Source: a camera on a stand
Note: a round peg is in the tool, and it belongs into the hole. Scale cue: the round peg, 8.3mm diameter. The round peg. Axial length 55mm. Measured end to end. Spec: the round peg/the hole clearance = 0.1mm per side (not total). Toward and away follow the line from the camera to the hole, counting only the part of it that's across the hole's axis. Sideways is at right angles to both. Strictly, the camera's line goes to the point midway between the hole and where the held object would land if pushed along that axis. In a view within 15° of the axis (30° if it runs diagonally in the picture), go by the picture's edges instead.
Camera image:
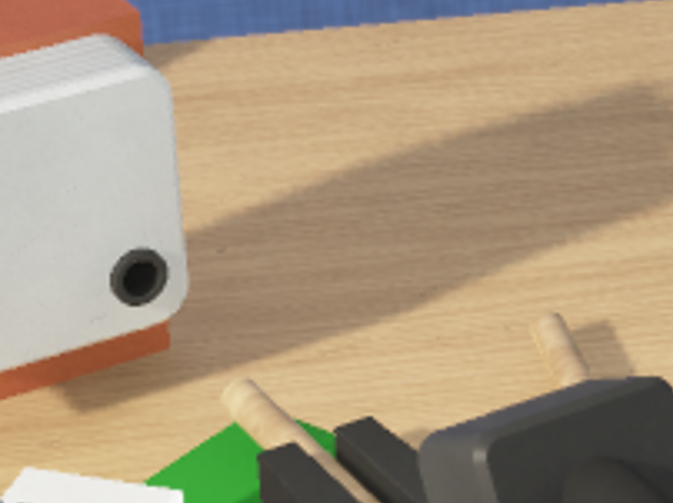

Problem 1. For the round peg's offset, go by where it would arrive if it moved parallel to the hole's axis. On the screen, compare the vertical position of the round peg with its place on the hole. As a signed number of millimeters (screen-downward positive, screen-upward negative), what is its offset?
+3.6 mm
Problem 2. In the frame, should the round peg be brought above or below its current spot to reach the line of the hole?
Above
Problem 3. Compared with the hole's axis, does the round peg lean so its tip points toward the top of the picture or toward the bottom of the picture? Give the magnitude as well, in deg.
Up, 0.4°
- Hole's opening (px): (141, 279)
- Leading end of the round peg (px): (239, 396)
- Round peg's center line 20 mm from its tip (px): (284, 439)
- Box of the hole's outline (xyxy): [123, 261, 159, 297]
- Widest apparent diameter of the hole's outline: 39 px
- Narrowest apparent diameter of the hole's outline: 32 px
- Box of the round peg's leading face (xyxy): [221, 377, 257, 414]
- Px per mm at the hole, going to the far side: 3.7
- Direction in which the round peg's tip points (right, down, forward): [-0.51, -0.38, 0.77]
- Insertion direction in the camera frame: [-0.52, -0.38, 0.77]
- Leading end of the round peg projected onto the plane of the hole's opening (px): (131, 292)
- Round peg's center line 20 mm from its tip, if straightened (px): (284, 439)
